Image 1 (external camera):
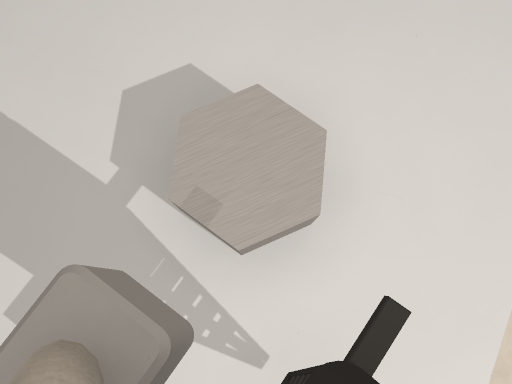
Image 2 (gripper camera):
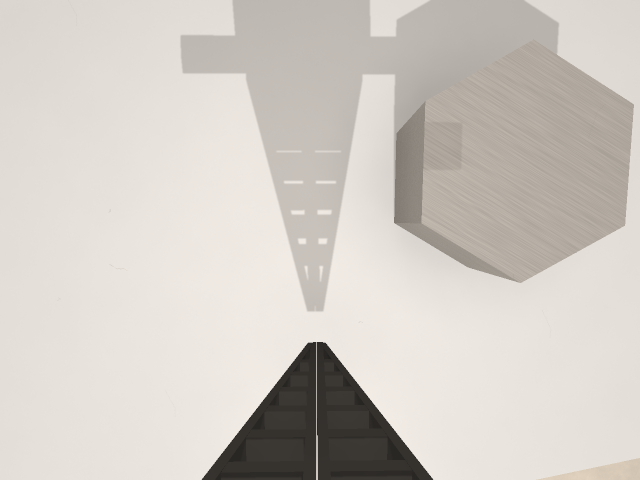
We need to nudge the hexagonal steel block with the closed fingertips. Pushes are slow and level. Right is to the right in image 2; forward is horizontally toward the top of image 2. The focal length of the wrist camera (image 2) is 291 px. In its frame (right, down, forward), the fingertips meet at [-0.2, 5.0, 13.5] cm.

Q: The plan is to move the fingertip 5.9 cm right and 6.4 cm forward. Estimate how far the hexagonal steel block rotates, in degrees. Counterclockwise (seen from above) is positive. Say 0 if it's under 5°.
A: 0
